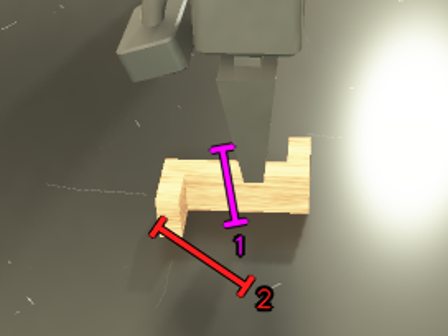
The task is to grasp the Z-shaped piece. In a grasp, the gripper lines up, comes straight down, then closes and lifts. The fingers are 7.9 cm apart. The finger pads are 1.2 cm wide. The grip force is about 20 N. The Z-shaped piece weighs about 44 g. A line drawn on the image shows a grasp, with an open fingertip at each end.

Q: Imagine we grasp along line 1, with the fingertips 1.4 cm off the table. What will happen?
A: It's held firmly, and lifts cleanly.
